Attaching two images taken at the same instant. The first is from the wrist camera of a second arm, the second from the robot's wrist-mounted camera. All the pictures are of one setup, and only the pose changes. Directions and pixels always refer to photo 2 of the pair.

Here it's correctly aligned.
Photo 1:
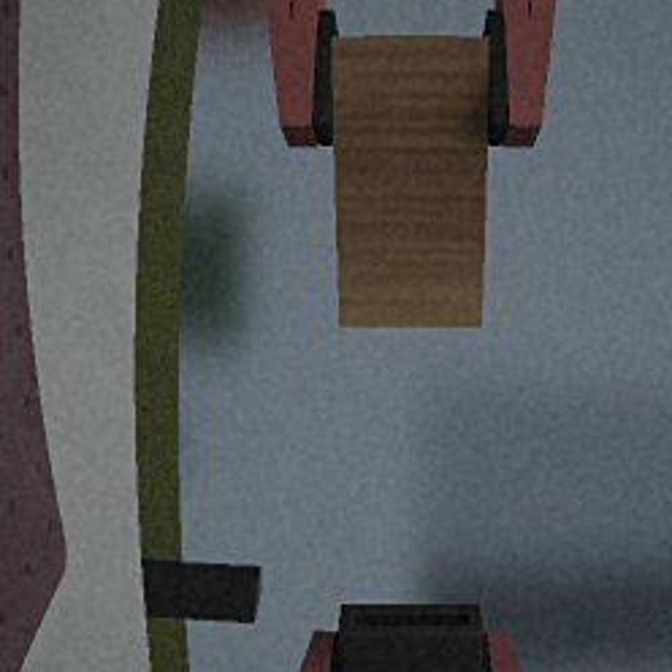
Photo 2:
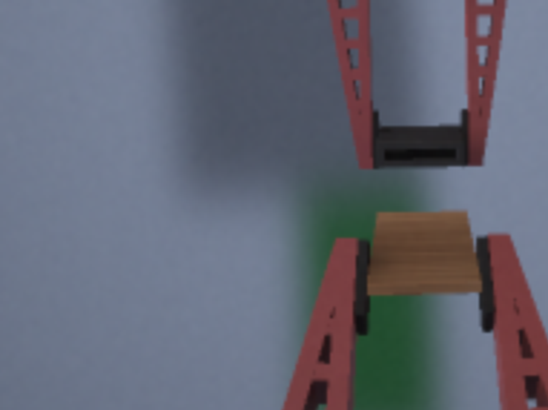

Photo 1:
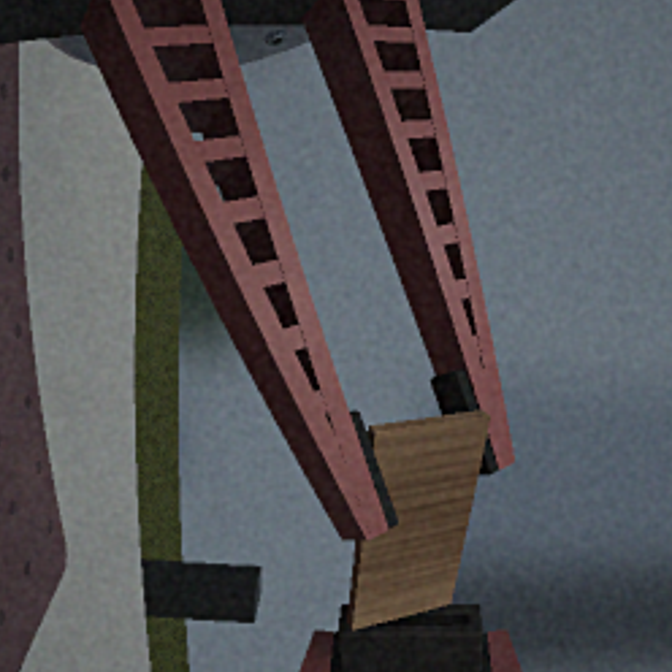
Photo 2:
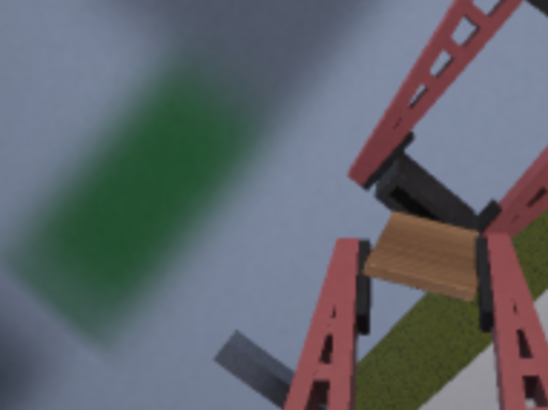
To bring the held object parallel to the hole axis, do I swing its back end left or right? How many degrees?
5° right

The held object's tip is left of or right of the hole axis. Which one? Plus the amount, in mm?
1 mm right

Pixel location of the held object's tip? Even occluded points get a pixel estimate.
x=435, y=226

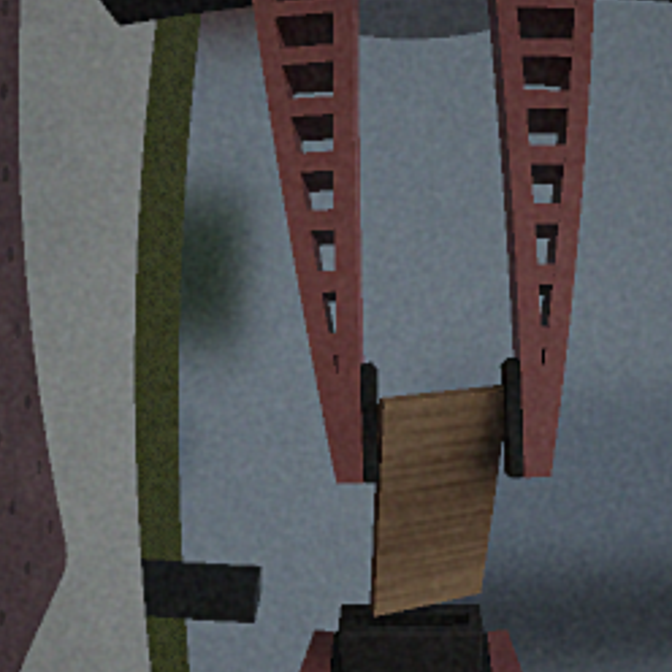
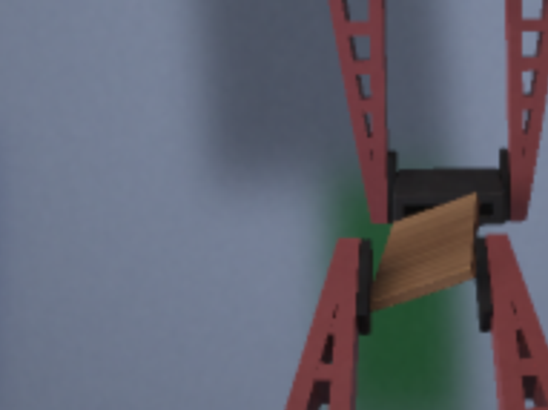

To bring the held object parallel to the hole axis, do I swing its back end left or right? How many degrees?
3° right

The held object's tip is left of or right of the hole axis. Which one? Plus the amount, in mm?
3 mm left

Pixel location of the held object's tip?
x=436, y=211
